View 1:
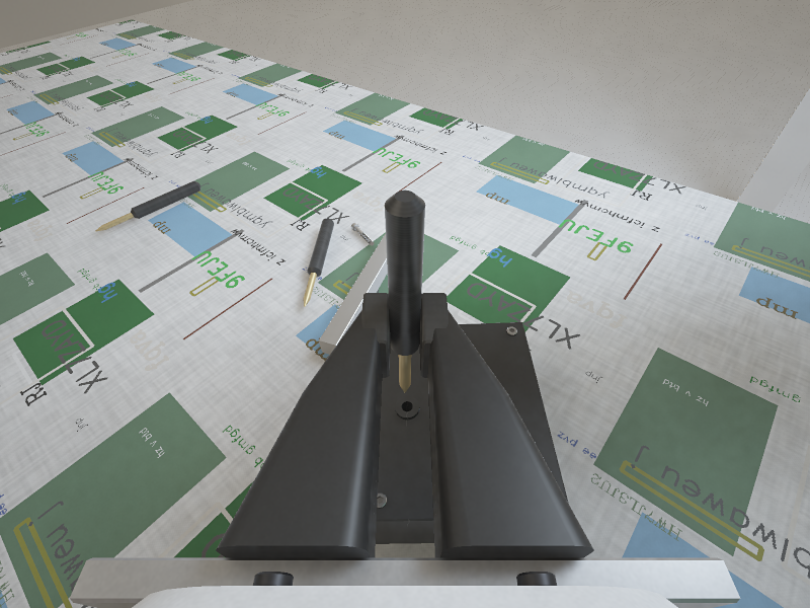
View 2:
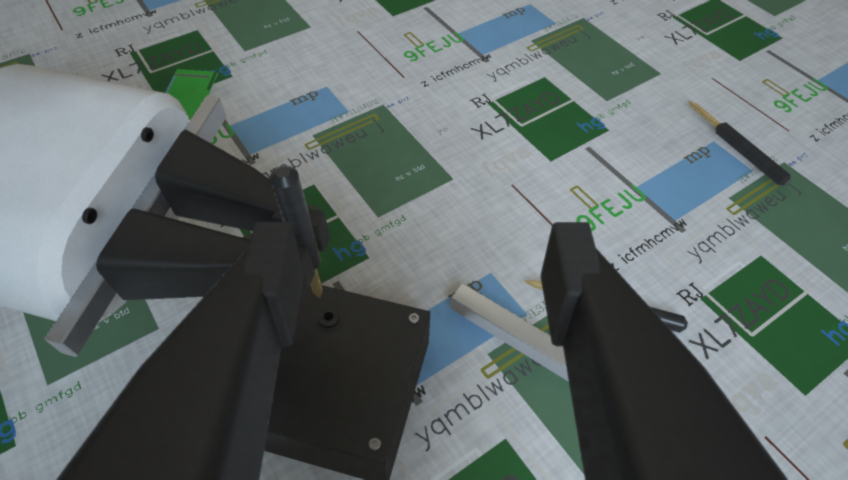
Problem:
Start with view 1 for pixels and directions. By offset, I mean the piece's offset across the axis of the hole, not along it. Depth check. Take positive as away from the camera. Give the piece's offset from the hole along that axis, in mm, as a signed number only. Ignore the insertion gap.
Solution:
-2.0
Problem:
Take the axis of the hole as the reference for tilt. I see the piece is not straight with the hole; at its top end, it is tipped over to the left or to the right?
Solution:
It is tipped to the right.
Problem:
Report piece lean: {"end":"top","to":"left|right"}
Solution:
{"end":"top","to":"right"}
